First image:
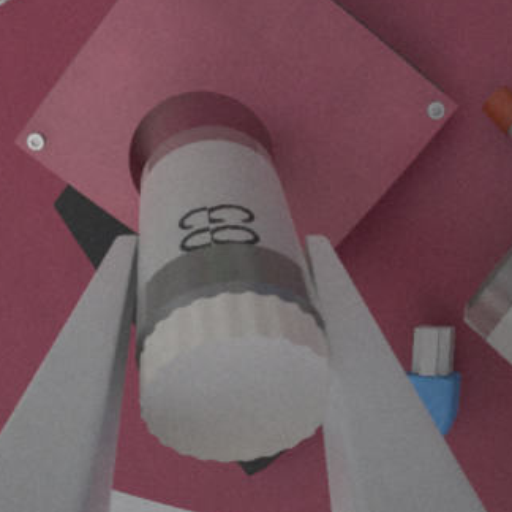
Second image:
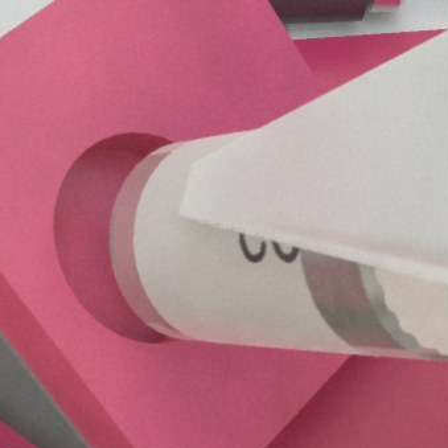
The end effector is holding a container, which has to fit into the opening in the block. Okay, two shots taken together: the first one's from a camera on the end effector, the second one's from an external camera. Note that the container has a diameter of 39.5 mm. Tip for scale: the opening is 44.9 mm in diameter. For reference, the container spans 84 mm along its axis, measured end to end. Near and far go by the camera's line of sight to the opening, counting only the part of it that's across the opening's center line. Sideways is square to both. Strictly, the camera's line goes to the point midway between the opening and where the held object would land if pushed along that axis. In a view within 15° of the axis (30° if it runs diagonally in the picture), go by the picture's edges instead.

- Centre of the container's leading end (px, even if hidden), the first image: (208, 184)
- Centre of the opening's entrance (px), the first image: (201, 162)
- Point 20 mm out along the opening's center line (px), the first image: (199, 187)
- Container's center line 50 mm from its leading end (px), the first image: (224, 294)
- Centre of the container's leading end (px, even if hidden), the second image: (187, 242)
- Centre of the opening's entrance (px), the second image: (150, 237)
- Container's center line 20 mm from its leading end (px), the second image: (248, 239)
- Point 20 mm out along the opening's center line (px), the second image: (201, 218)
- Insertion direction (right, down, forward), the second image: [-0.54, 0.07, 0.84]
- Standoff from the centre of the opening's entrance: 11.7 mm
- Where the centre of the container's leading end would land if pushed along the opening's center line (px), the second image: (158, 252)
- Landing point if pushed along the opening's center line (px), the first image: (209, 169)
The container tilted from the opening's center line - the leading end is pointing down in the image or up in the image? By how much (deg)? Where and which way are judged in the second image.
Up, 9.5 degrees
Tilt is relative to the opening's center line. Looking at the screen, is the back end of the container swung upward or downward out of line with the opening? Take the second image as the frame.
downward
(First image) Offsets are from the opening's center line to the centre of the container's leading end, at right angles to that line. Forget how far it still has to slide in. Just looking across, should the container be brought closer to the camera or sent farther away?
closer
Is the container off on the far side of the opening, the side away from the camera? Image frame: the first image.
Yes
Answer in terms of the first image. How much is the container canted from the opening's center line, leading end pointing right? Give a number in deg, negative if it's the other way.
-5.3
